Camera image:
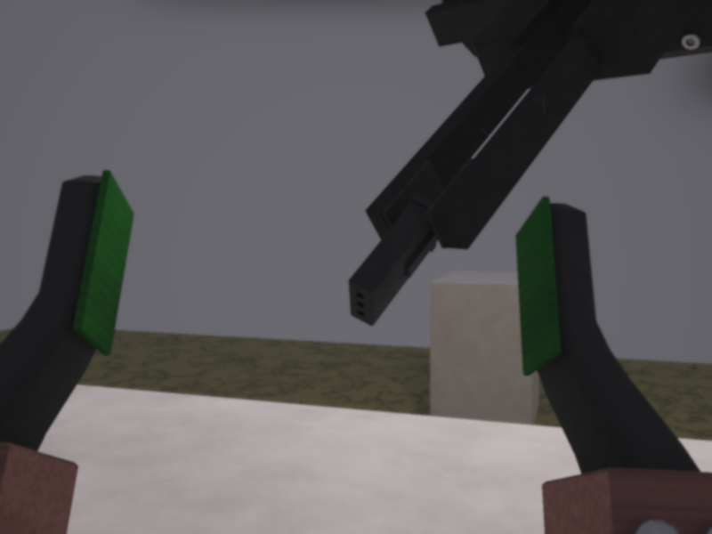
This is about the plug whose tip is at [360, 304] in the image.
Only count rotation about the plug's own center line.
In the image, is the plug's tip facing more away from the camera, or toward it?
toward
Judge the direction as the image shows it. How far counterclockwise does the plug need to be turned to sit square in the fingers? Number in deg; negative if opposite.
30
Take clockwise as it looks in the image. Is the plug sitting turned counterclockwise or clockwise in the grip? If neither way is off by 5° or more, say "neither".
clockwise
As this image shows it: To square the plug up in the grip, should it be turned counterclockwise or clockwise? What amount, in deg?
counterclockwise, 30°
